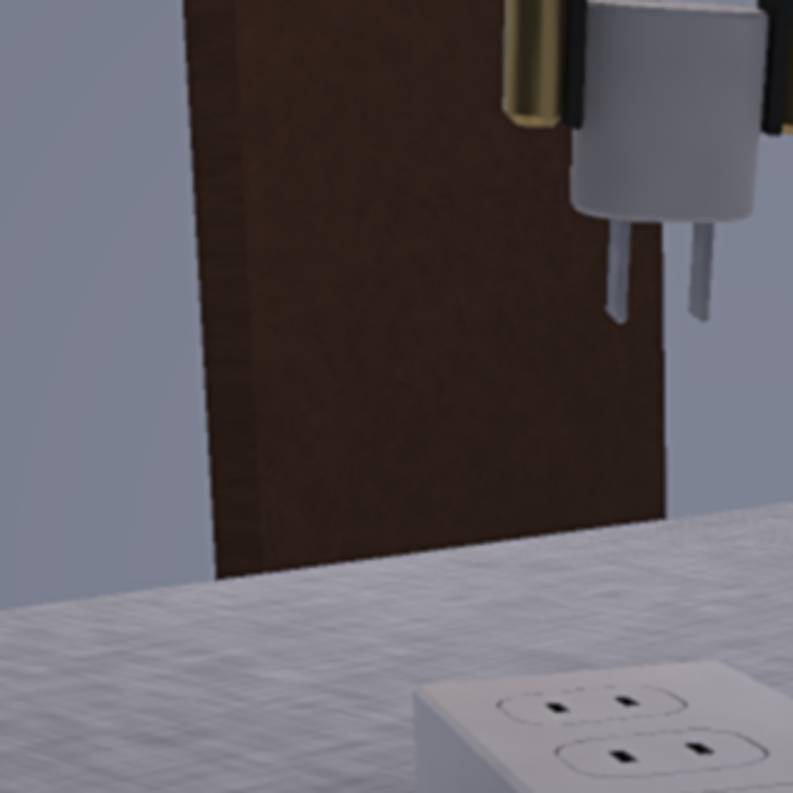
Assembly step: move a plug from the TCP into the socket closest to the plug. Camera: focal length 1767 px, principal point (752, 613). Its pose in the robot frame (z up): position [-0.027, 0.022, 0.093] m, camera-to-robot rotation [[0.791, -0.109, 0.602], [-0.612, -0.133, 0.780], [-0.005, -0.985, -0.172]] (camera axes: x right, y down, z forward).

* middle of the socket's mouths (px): (661, 752)
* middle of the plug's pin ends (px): (657, 318)
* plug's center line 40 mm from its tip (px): (671, 40)
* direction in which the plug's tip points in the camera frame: [-0.07, 0.93, 0.37]
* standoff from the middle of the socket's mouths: 67.1 mm
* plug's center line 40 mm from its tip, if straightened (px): (653, 41)
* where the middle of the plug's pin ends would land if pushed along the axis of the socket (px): (663, 751)

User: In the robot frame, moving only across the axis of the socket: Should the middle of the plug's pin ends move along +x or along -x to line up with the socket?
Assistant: -x

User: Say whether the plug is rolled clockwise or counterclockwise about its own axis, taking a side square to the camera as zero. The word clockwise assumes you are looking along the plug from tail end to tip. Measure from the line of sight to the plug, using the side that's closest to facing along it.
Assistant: counterclockwise

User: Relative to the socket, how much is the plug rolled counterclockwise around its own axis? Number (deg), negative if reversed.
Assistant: -5

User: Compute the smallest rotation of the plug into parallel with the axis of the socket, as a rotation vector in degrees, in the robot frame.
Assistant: [-12, 4, 0]

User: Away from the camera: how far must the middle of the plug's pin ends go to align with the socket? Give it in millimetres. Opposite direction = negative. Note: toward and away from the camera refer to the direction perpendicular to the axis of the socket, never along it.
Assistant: -0.9

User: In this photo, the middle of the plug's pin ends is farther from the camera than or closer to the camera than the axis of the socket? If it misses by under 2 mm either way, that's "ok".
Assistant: ok

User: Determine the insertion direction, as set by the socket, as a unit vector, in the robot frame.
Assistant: [0.00, 0.00, -1.00]

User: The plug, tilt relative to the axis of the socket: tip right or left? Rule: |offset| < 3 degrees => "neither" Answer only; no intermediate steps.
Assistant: left

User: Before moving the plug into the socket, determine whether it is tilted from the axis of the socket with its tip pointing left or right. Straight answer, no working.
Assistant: left

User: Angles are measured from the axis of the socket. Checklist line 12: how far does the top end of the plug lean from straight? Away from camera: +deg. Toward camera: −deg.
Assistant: -12°

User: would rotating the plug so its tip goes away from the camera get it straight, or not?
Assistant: no
